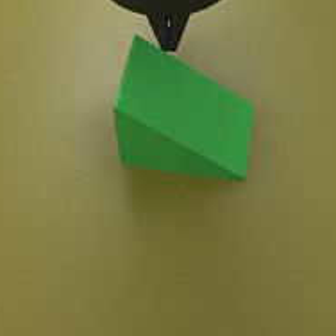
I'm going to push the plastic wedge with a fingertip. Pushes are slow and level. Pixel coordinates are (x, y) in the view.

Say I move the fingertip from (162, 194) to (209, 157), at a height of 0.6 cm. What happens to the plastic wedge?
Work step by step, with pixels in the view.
In the view, it goes mostly right.
The center of mass is at (170, 114). Projected to the push's height, it's at (171, 126).
The push's line passes below the center of mass.
Pushing right, below the center of mass, turns it counterclockwise.
Answer: It slides, and turns counterclockwise by about 20° (seen from above).
